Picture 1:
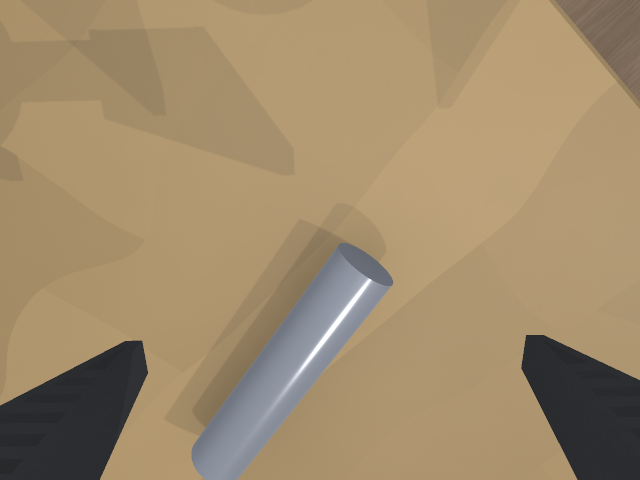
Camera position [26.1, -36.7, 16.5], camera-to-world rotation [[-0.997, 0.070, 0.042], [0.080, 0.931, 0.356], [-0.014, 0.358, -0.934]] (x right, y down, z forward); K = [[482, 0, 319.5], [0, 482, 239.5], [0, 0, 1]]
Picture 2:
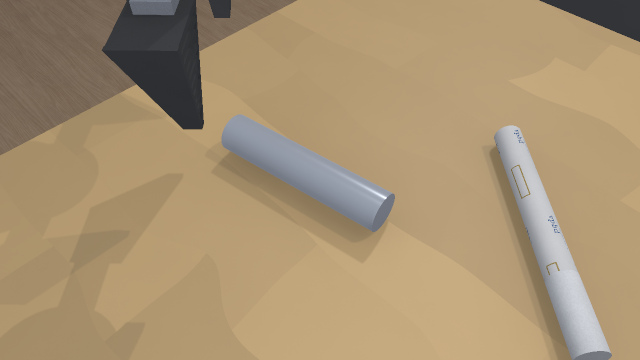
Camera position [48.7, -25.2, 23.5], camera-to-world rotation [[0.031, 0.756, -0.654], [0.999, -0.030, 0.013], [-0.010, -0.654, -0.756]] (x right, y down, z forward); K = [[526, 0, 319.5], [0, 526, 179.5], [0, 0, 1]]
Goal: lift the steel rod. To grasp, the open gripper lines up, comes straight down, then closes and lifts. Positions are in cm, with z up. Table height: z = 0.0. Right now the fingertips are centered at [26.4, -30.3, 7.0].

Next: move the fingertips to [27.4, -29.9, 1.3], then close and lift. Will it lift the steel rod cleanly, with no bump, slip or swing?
No

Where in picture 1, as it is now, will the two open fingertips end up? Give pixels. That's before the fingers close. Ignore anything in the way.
[177, 271] and [429, 266]

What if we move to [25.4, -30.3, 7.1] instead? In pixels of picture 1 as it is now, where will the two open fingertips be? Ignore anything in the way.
[188, 356] and [572, 351]
